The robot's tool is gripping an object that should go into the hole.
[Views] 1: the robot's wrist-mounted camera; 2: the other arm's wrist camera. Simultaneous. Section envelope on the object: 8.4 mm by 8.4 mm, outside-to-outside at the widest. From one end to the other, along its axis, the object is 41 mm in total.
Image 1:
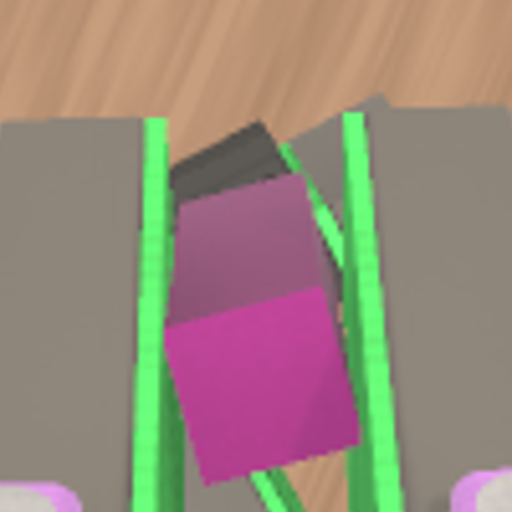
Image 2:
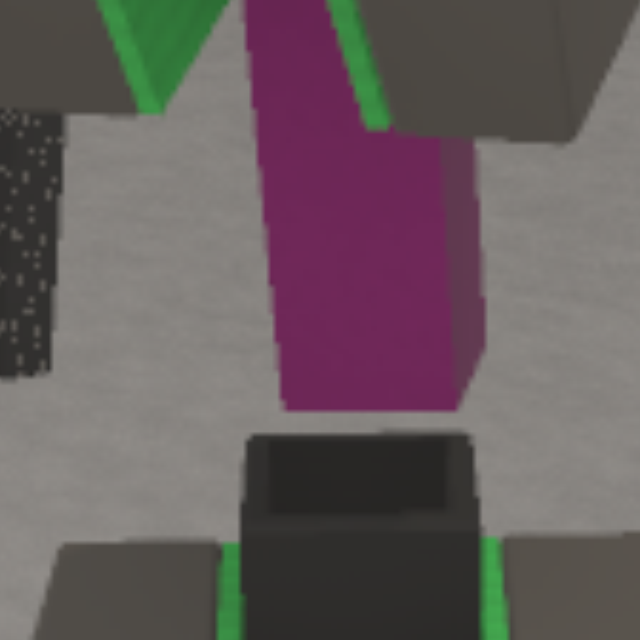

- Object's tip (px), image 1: [258, 248]
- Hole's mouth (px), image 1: [244, 263]
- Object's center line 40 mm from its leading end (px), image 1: [262, 385]
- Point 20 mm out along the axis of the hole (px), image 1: [261, 312]
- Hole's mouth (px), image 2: [359, 475]
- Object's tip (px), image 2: [386, 377]
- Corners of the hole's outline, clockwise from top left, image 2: [269, 441], [448, 438], [454, 511], [265, 515]
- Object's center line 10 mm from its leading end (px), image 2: [371, 174]
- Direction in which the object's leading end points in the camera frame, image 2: [0.08, 0.86, 0.51]
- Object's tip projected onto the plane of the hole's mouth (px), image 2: [387, 465]
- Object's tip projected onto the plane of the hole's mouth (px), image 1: [254, 238]
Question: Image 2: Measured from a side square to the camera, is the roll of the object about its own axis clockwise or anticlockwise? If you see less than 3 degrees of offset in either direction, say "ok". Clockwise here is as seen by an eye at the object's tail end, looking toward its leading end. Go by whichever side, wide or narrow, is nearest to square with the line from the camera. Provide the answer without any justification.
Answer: Clockwise
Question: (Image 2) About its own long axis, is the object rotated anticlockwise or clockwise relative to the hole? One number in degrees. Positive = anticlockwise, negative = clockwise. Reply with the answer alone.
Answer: -12
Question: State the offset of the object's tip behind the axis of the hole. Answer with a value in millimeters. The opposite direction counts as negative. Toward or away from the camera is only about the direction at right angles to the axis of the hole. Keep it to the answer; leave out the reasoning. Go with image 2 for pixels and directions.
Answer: 1.2
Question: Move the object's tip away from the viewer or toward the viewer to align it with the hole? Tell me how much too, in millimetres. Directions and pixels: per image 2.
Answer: Toward, 1.2 mm
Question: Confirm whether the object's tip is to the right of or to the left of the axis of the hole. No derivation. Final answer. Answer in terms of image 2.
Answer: Right
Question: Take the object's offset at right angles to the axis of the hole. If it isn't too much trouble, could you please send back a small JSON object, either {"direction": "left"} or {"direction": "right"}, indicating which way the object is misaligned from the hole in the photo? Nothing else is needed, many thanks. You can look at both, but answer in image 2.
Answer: {"direction": "right"}
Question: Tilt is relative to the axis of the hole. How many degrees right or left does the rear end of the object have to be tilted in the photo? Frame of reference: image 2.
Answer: 4° right.
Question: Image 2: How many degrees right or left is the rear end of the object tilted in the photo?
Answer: 4° left.
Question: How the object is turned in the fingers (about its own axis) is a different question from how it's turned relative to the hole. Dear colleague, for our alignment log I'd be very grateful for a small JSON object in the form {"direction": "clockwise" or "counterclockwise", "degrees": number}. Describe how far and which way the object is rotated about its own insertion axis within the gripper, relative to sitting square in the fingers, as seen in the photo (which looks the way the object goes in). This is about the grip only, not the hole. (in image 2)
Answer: {"direction": "counterclockwise", "degrees": 13}
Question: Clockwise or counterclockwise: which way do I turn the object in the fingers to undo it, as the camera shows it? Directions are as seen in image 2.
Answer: clockwise
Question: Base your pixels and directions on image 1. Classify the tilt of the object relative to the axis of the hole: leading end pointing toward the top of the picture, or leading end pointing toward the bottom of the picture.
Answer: Up
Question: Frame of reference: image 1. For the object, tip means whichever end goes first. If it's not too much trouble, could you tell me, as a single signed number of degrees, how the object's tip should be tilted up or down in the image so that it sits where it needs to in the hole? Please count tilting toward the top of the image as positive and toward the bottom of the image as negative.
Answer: -2°
